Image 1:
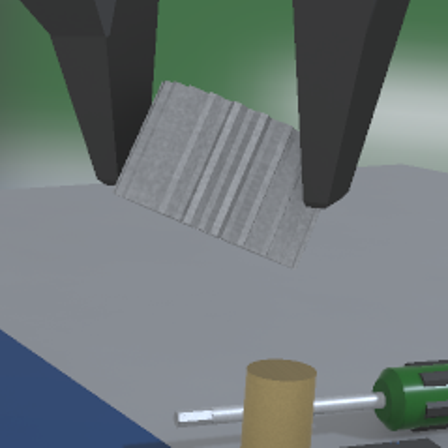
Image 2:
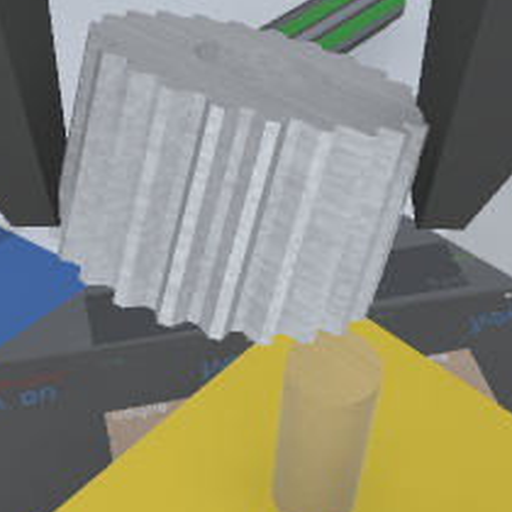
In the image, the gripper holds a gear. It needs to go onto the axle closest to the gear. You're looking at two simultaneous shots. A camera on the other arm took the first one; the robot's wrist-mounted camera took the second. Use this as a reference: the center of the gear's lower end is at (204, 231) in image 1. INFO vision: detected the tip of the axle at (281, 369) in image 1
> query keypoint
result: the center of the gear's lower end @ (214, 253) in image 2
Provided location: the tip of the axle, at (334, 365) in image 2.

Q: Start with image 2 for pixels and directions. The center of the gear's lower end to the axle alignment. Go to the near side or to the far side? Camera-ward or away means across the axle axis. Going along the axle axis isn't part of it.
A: Far side
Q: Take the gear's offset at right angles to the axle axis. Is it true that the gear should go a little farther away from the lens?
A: Yes
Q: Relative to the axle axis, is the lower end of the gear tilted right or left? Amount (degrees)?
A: Left, 10 deg
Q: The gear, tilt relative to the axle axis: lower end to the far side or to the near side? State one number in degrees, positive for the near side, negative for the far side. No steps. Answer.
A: 20
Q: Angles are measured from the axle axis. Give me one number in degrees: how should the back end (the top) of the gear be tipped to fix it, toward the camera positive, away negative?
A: +20°
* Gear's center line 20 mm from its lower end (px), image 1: (244, 137)
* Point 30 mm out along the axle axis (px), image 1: (294, 215)
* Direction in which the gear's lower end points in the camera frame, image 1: [-0.38, 0.90, -0.23]
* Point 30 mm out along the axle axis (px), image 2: (360, 206)
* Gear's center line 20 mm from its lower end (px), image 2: (255, 97)
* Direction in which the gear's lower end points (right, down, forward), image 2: [-0.24, 0.90, 0.37]
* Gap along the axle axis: 25.0 mm
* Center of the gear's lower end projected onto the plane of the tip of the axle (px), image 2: (209, 382)
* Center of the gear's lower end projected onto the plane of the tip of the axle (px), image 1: (194, 358)
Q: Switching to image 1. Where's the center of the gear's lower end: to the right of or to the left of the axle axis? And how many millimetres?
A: Left, 17.2 mm
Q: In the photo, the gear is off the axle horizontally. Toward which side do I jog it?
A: The right side
